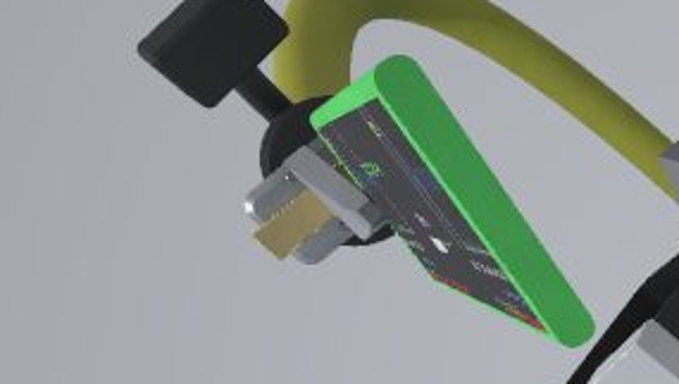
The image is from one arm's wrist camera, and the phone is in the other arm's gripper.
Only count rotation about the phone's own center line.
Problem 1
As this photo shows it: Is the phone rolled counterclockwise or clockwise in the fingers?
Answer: clockwise
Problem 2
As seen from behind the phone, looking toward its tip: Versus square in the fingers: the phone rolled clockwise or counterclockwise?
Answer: counterclockwise
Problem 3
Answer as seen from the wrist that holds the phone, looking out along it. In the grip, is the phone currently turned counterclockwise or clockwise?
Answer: counterclockwise
